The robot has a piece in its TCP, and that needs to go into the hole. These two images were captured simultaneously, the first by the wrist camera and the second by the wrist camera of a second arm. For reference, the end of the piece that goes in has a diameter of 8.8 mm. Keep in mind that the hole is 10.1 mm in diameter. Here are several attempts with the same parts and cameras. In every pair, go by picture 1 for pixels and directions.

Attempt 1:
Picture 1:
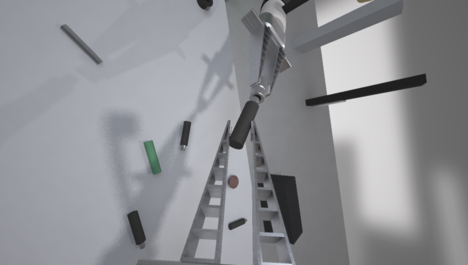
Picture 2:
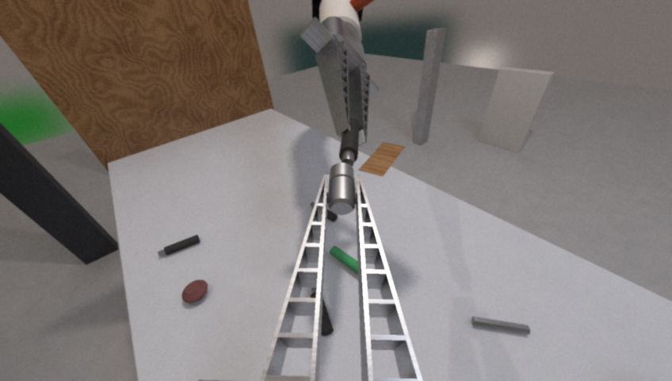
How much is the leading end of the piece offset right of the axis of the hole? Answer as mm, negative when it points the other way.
-2

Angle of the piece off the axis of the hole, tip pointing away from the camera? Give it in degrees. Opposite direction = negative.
-3
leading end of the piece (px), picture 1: [255, 99]
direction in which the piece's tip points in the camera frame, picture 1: [0.36, -0.78, 0.52]

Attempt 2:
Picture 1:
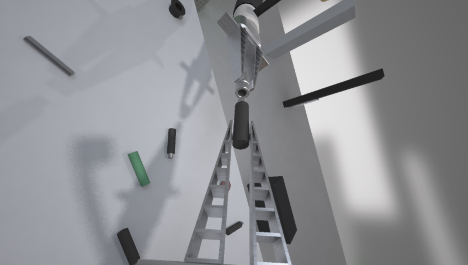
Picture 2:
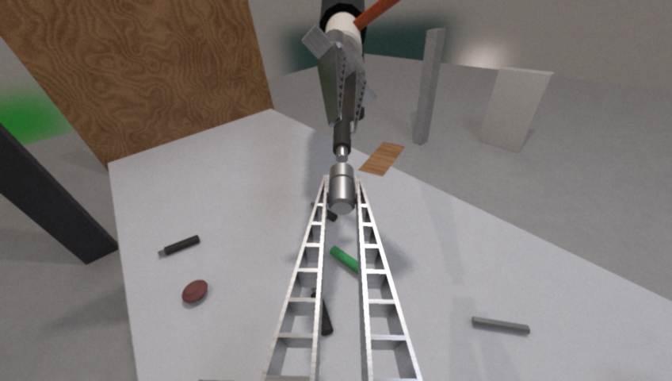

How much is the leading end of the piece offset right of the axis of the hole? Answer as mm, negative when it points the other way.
0

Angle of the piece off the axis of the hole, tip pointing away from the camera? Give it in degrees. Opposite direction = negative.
0
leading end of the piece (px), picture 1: [242, 100]
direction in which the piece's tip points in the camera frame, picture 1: [0.05, -0.77, 0.64]

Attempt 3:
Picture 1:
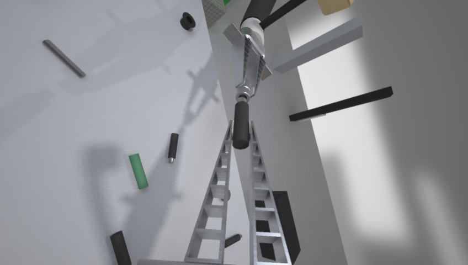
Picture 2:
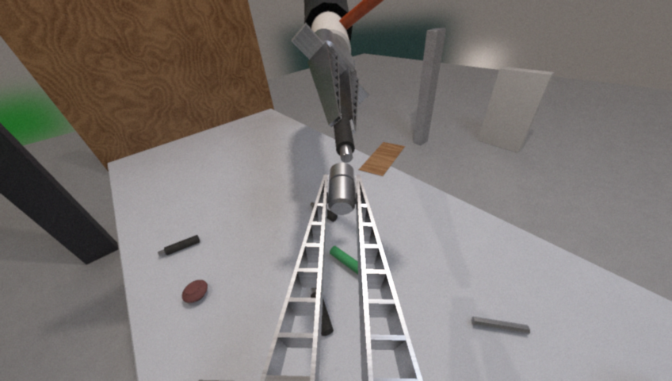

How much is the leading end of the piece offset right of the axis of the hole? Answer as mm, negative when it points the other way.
-1

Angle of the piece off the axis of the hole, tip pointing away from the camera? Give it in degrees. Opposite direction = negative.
-4
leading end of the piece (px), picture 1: [242, 100]
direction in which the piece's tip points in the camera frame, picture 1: [0.05, -0.77, 0.64]

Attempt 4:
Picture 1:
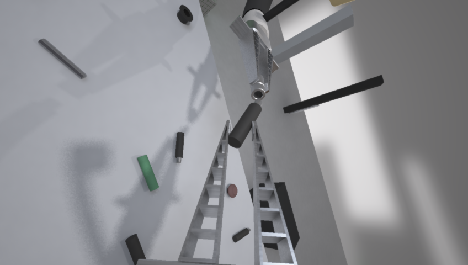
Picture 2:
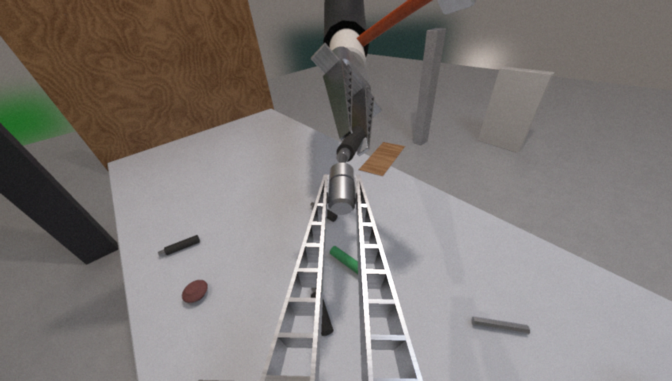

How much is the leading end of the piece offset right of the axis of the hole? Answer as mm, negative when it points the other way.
0
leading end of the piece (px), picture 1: [258, 102]
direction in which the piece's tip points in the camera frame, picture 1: [0.45, -0.69, 0.57]

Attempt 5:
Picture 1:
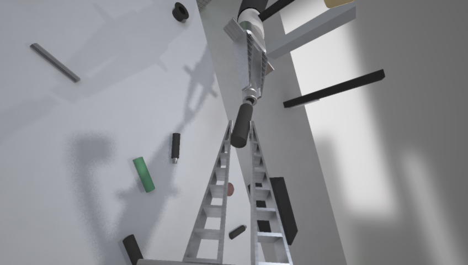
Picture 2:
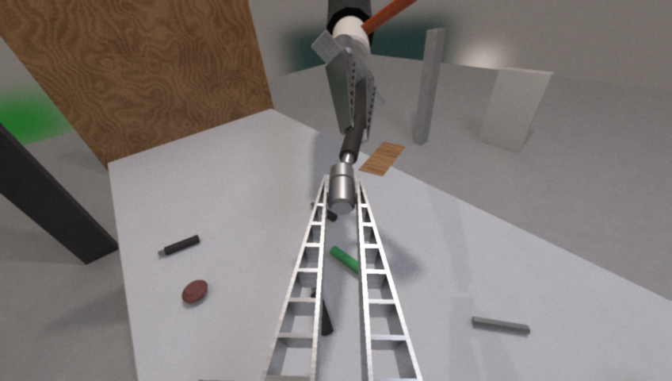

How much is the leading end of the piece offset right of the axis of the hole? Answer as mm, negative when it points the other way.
-2

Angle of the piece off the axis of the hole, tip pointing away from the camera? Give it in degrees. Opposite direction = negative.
7
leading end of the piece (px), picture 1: [247, 103]
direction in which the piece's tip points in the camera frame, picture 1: [0.19, -0.67, 0.71]

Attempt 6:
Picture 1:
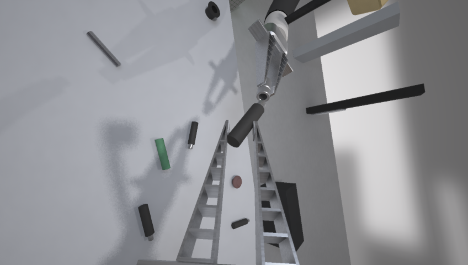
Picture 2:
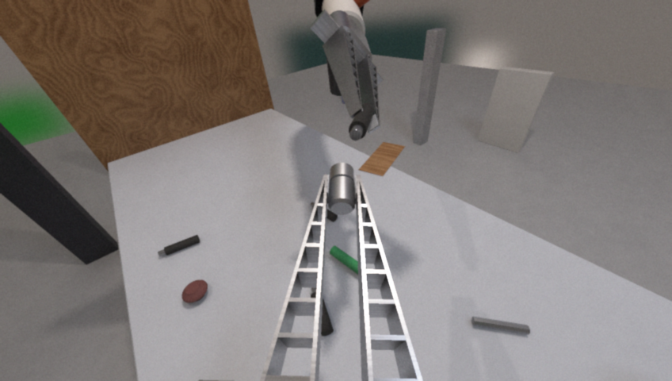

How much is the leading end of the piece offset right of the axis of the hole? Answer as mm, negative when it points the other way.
0

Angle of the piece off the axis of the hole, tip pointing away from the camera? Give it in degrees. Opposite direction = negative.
0
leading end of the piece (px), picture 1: [262, 103]
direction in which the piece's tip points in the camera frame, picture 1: [0.52, -0.66, 0.54]
